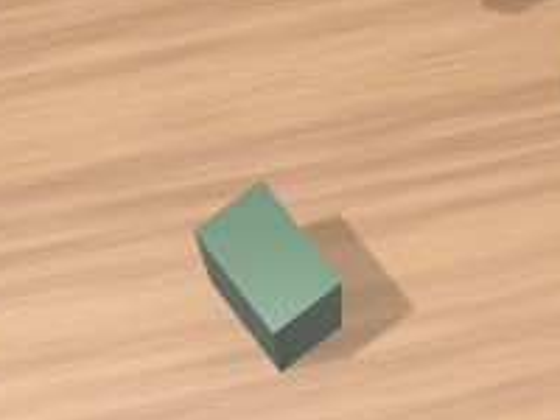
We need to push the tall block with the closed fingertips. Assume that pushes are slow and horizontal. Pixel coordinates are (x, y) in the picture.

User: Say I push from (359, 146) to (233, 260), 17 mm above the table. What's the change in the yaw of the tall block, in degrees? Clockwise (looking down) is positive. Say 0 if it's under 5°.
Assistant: -35
